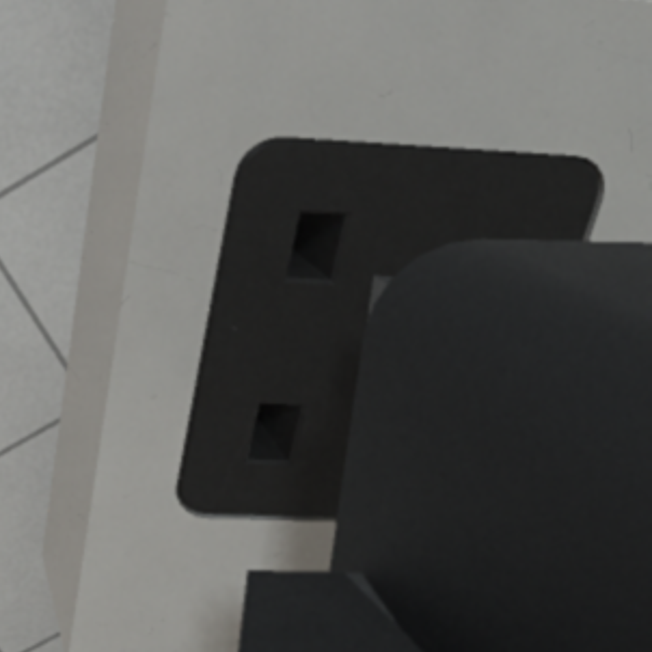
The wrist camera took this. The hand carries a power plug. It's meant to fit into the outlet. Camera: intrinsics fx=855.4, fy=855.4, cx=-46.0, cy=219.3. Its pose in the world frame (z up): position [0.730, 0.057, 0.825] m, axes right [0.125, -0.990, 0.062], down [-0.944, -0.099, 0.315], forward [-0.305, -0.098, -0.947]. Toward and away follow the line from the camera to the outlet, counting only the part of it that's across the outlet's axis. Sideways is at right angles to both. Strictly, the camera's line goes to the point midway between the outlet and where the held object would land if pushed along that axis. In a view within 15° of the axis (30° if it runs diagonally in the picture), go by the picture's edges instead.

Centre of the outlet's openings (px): x=380, y=348
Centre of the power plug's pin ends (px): x=476, y=426
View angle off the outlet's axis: 39.6 degrees
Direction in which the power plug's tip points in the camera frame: [0.00, -0.24, 0.97]
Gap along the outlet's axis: 15.8 mm
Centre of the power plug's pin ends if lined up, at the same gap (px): x=474, y=428
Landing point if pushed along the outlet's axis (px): x=382, y=346
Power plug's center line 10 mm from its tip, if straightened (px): x=557, y=495
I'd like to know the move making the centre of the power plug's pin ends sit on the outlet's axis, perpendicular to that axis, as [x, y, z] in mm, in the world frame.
[-0.2, 0.2, 0.0]
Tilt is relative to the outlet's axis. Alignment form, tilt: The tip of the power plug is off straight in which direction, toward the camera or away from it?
The tip is off straight by 5.6° away from the camera.
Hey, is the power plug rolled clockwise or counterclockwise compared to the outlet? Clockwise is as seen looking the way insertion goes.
Counterclockwise
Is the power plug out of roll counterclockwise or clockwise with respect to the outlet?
Counterclockwise
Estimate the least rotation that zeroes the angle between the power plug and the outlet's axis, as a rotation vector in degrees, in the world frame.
[4, -4, 0]
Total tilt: 5.6 degrees
